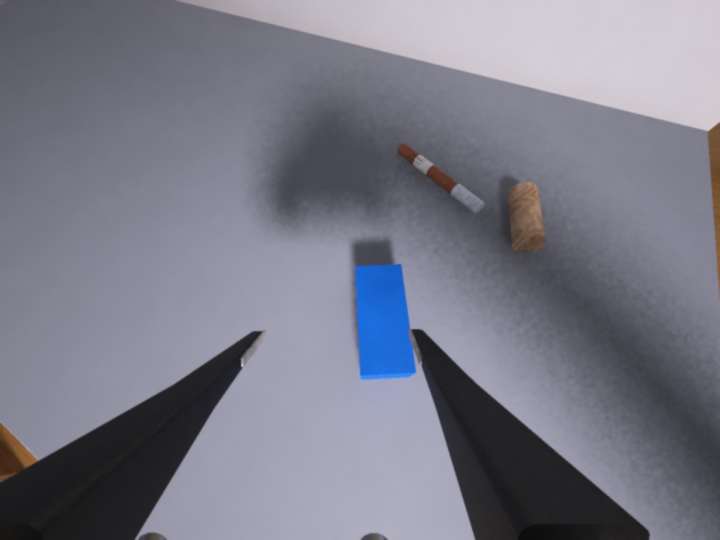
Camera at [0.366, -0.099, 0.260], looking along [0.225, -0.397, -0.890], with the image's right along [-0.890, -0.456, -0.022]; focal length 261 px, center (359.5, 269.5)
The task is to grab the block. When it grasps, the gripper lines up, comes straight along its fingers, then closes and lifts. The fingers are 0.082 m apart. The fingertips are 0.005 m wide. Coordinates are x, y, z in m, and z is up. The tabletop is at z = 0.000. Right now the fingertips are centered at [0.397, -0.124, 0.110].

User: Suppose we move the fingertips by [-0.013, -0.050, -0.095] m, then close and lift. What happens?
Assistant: It's held firmly, and lifts cleanly.

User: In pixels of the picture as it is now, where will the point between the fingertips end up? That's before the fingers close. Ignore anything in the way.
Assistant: [383, 316]

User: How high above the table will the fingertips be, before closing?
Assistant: 0.015 m
